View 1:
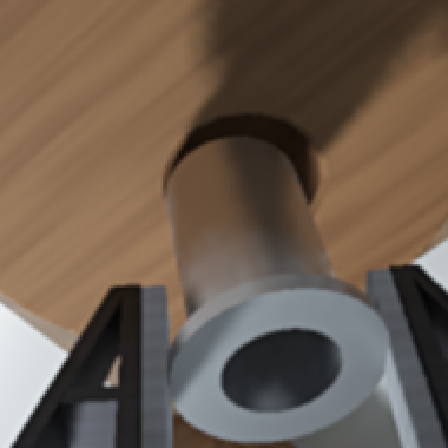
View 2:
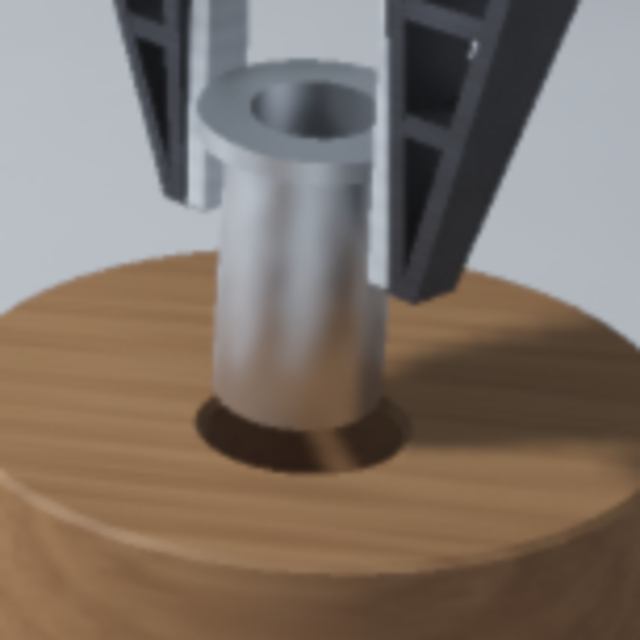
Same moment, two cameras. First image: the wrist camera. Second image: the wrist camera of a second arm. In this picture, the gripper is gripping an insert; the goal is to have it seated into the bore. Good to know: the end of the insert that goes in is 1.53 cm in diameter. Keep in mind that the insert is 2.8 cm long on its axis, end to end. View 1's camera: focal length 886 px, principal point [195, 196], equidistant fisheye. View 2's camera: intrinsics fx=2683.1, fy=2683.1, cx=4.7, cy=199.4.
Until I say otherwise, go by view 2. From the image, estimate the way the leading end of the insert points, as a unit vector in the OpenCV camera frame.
[-0.01, 0.88, 0.47]
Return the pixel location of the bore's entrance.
[303, 424]
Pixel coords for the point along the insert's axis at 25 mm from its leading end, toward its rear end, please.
[314, 138]
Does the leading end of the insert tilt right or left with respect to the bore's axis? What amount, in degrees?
Left, 2°
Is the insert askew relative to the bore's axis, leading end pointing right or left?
Left
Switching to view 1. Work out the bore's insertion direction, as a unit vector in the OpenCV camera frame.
[-0.04, -0.56, 0.83]
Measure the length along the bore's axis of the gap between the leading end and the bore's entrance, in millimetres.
3.0 mm
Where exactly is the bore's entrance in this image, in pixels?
[246, 183]
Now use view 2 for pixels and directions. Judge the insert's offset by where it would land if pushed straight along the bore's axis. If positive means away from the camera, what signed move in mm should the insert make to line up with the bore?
-1.9 mm
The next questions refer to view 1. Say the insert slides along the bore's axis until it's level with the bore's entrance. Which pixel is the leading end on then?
[230, 179]
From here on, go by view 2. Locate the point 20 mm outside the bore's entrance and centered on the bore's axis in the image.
[311, 220]
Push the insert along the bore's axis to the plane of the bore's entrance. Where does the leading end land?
[295, 414]
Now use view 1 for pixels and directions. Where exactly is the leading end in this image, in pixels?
[231, 193]
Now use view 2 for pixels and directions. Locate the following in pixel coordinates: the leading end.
[296, 384]
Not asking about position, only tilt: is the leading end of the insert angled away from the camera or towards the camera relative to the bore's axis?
Away
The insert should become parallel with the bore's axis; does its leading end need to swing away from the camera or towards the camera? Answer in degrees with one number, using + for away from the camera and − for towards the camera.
-6
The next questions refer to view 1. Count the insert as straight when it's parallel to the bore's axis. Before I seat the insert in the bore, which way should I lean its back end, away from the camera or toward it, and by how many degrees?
Toward the camera, by 3 degrees.
